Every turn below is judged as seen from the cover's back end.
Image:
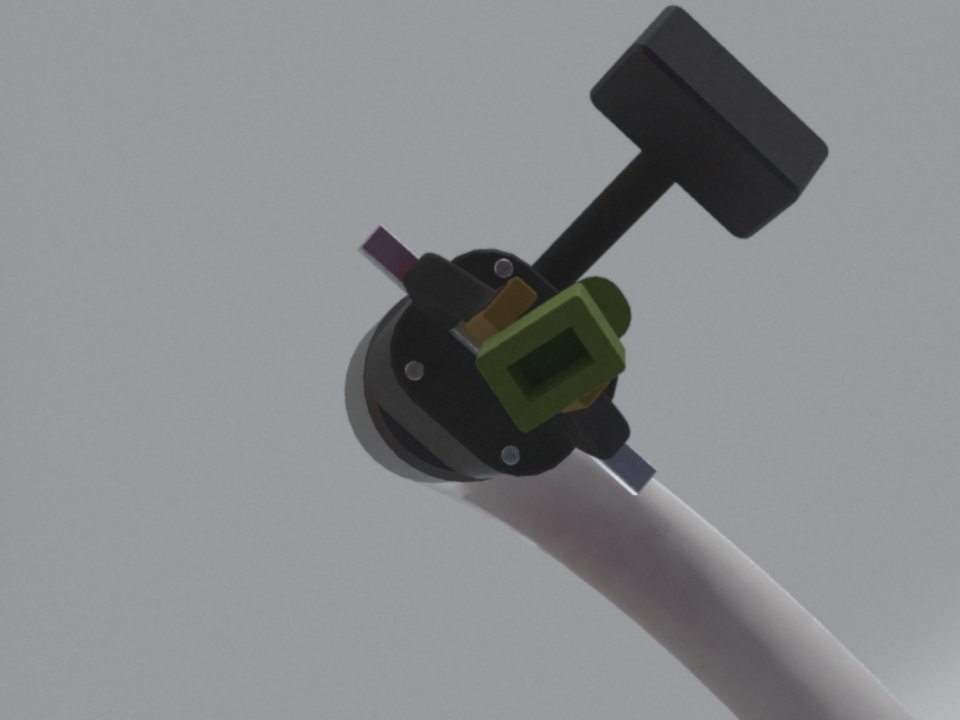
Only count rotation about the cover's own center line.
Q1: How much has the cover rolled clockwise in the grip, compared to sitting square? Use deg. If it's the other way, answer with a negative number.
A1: -15
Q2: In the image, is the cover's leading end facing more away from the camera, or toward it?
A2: Toward
